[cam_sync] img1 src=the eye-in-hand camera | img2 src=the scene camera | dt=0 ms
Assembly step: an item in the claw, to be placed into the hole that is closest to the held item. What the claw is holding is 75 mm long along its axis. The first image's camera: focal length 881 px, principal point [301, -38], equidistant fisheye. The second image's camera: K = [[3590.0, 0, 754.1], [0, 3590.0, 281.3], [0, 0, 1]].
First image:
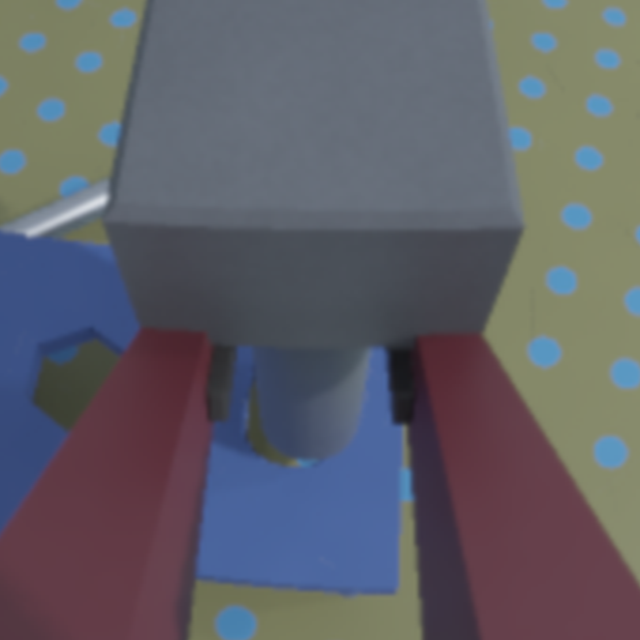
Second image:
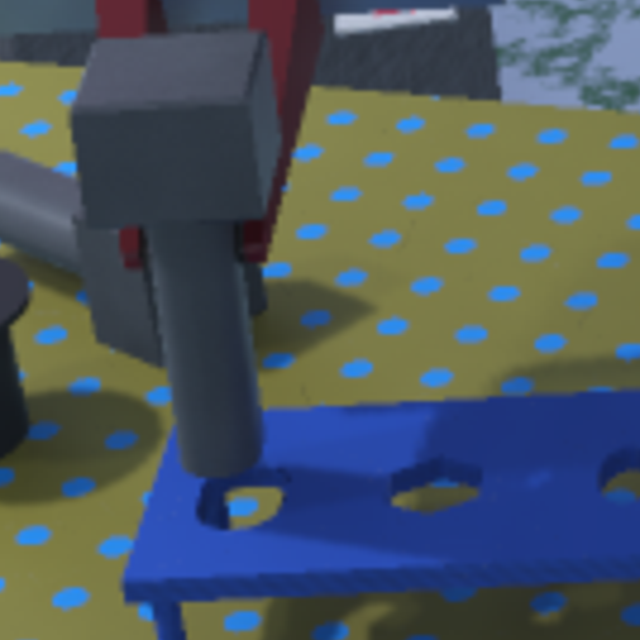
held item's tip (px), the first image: [310, 394]
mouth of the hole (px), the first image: [294, 403]
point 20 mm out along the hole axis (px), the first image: [297, 351]
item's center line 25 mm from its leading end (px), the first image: [311, 325]
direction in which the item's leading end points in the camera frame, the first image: [0.00, 0.75, 0.66]
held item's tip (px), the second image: [223, 448]
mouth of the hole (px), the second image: [241, 495]
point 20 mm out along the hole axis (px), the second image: [225, 399]
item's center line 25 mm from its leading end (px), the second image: [205, 324]
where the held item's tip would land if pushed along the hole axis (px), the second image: [230, 490]
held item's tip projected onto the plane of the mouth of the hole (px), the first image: [308, 414]
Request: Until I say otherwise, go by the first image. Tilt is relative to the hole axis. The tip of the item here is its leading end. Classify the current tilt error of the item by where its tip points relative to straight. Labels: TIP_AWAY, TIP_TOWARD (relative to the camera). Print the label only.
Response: TIP_AWAY
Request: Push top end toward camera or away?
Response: away
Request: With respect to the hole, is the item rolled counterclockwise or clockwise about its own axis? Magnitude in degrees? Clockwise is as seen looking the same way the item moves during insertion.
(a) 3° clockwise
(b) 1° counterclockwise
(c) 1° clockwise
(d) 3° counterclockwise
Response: d
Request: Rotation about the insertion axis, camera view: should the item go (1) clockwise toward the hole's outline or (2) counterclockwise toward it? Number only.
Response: 1
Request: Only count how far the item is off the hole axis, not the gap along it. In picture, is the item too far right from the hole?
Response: Yes
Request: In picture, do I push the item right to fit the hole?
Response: No
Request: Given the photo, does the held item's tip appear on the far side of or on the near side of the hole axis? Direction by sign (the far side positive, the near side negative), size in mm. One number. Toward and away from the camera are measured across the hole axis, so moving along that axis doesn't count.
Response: -2
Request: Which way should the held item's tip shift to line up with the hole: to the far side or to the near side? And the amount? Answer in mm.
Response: 2 mm to the far side
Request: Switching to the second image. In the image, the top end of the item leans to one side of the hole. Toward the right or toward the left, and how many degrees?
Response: Toward the right, 2°
